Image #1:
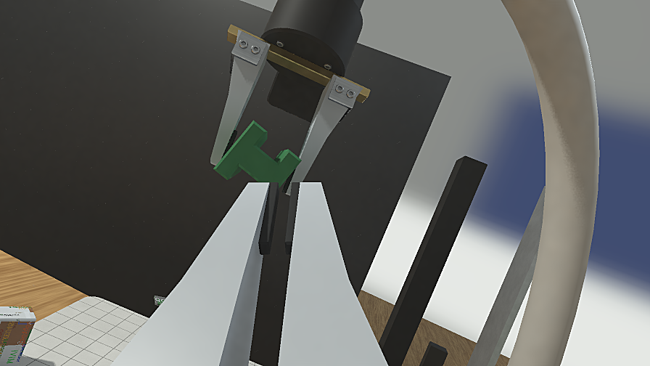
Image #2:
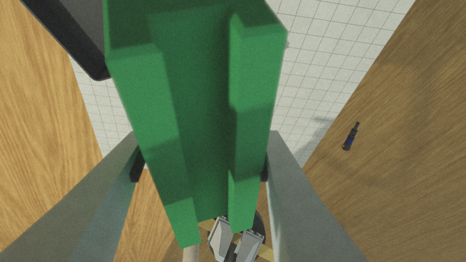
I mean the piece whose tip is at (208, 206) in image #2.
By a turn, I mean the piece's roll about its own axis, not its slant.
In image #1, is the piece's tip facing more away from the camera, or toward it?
Toward
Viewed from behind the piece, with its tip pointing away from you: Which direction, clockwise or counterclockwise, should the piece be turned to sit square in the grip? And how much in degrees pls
16.6° clockwise
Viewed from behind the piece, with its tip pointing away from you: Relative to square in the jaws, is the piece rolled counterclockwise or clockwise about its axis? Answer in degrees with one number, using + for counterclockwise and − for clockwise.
16.6
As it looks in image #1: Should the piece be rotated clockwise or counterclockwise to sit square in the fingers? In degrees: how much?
16.6° counterclockwise
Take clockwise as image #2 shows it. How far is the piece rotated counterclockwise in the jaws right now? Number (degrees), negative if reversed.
16.6
